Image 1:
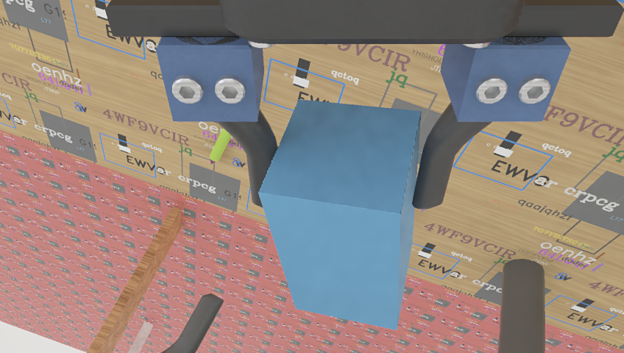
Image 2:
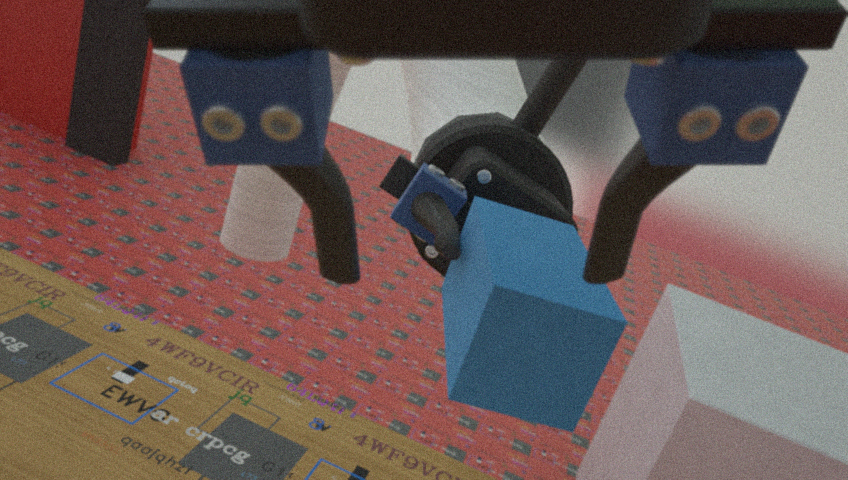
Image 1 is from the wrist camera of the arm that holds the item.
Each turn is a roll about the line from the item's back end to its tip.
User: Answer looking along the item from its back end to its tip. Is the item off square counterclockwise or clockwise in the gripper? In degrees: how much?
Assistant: 16 deg clockwise
